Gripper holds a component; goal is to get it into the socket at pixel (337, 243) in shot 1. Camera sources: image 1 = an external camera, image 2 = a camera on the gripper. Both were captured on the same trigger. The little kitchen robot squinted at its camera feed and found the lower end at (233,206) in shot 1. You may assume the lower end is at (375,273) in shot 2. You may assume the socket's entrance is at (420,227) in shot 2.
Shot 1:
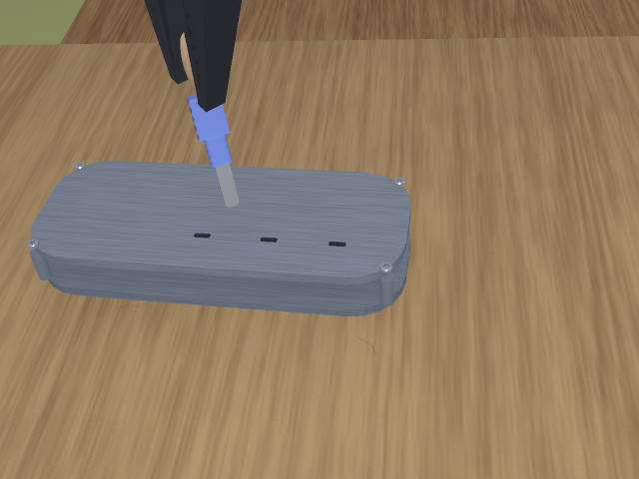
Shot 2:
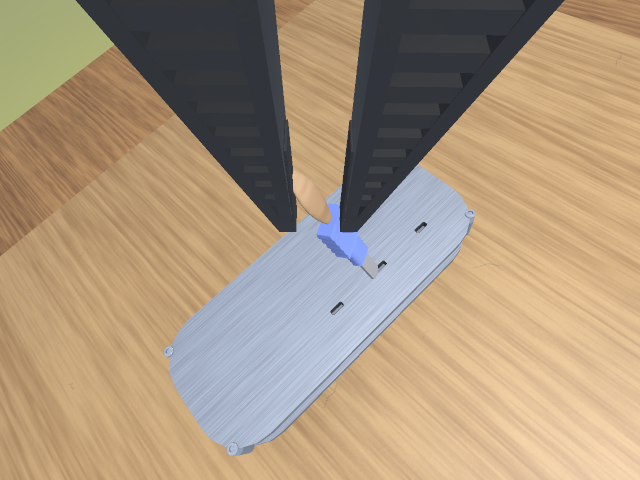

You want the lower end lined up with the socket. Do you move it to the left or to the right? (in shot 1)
Right
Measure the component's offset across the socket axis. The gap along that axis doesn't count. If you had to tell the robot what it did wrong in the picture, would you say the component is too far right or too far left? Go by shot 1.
I'd say it's too far left.
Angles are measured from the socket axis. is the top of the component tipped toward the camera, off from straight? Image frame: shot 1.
no
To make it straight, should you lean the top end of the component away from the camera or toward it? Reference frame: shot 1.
toward
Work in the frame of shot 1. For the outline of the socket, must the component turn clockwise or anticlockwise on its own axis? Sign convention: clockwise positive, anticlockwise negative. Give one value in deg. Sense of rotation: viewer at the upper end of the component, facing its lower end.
+27
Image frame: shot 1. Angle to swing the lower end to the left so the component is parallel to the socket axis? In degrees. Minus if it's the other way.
+6
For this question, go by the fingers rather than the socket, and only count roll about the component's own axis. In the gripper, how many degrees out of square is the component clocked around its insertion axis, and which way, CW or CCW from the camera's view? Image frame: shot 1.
21° CW
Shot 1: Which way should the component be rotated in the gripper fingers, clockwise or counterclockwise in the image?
Counterclockwise
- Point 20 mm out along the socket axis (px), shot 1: (333,200)
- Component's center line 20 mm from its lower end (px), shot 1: (218,151)
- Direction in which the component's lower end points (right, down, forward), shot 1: [0.20, 0.87, 0.45]
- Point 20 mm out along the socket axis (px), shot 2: (424,203)
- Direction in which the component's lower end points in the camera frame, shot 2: [0.43, 0.45, 0.78]
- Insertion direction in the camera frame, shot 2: [0.17, 0.44, 0.88]
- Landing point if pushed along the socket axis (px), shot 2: (377,291)
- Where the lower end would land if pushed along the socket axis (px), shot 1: (241,251)
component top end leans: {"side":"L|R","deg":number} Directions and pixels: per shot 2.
{"side":"L","deg":16}
